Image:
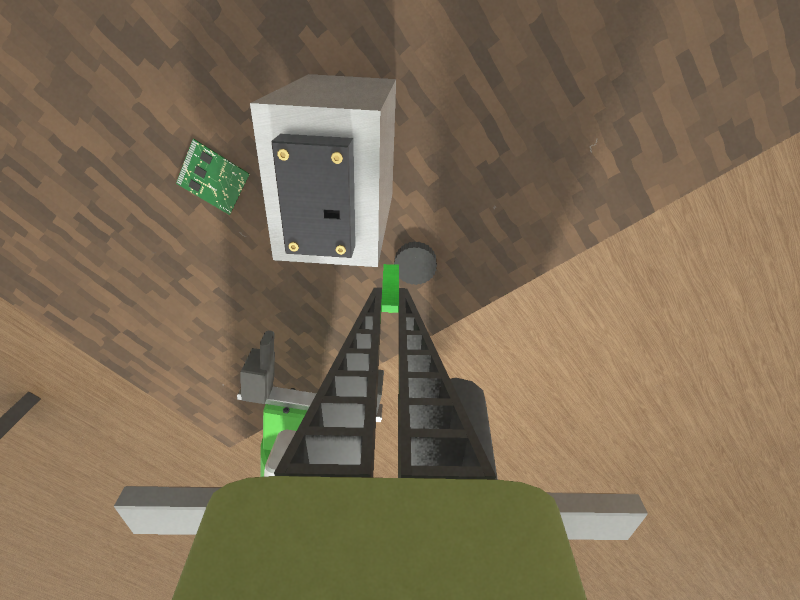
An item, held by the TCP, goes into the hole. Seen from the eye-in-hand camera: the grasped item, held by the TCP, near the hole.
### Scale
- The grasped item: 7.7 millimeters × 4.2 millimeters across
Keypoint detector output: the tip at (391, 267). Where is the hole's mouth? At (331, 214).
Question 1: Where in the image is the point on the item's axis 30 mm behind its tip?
(390, 302)

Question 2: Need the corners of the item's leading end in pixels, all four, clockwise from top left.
(383, 263), (398, 264), (398, 271), (383, 270)

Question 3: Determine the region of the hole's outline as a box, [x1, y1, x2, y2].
[323, 209, 339, 219]

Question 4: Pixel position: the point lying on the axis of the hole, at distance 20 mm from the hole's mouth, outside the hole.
(323, 231)

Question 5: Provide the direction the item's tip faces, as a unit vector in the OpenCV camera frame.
[0.00, -0.59, 0.81]

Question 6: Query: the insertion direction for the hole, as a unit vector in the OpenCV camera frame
[0.06, -0.57, 0.82]

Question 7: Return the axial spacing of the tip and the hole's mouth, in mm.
13.4 mm

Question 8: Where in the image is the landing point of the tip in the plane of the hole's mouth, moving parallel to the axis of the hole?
(392, 255)

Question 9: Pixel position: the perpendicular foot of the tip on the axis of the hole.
(326, 225)

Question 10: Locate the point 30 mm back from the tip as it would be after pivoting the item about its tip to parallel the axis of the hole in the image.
(386, 300)

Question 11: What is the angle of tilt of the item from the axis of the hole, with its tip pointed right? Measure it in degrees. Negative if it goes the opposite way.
-4

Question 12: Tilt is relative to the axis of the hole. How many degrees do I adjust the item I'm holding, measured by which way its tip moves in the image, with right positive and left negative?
4°

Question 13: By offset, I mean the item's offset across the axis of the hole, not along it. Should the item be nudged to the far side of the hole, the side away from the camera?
No
